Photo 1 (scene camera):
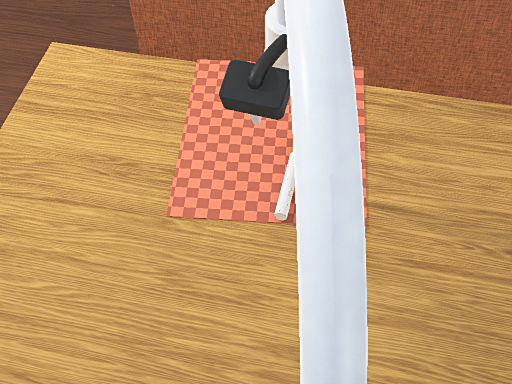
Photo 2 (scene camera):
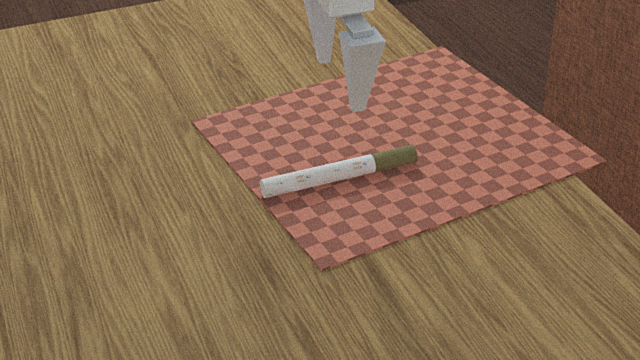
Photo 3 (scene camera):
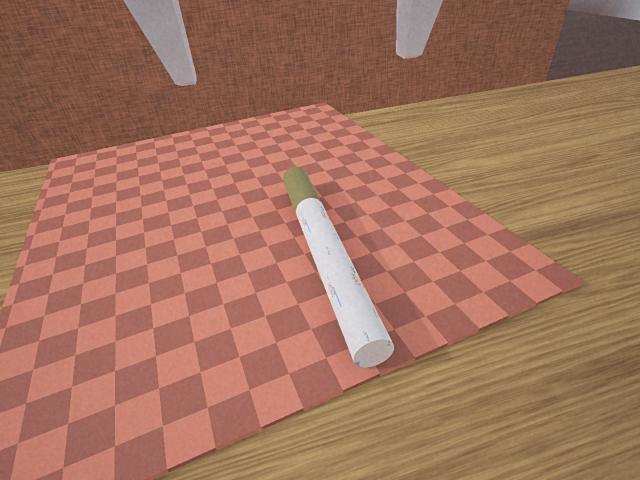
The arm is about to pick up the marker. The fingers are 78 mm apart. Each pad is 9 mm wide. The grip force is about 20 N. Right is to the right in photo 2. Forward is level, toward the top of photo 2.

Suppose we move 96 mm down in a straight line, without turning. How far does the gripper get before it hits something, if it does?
About 92 mm
